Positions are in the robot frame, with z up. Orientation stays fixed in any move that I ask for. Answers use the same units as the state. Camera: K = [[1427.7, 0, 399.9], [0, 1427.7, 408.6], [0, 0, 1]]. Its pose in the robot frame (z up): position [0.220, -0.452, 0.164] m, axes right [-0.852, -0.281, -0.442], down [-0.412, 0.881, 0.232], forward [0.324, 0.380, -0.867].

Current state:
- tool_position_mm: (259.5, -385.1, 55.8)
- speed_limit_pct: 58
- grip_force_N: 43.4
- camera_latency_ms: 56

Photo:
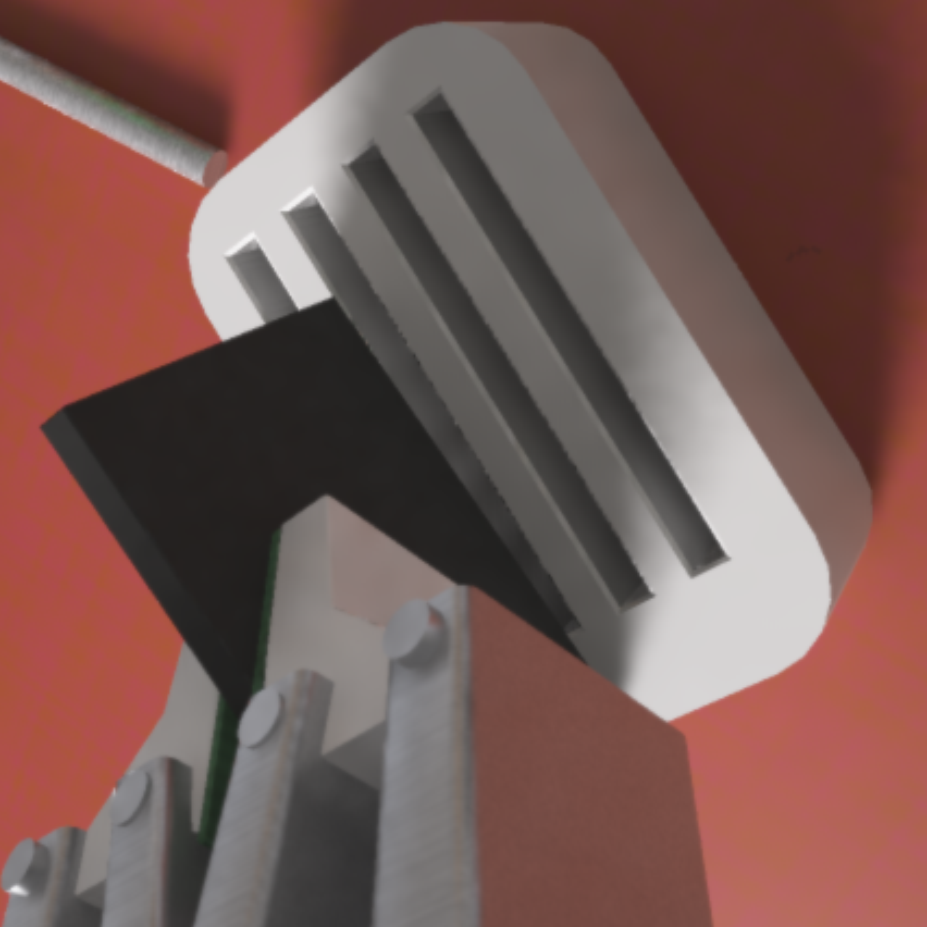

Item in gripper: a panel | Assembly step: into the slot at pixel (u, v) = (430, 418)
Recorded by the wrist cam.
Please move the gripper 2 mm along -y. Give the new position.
(259.5, -387.1, 55.8)

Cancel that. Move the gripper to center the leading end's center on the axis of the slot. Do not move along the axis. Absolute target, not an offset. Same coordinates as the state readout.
(267.3, -392.8, 55.8)
